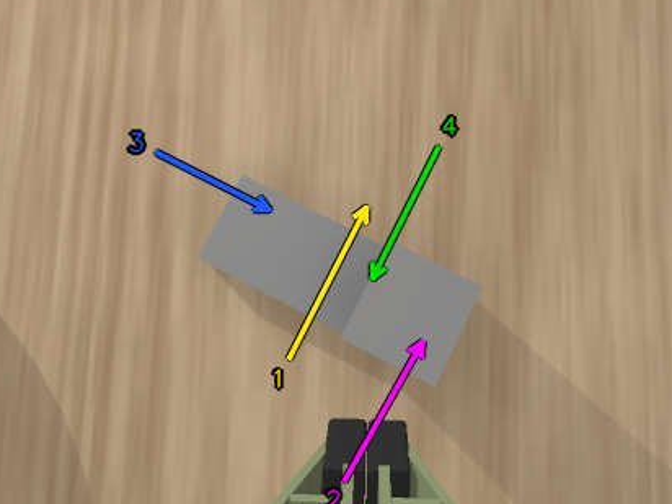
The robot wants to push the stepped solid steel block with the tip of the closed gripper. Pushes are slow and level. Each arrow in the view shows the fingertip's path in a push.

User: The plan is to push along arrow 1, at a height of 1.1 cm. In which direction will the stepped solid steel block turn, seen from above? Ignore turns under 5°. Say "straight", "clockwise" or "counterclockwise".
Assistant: clockwise
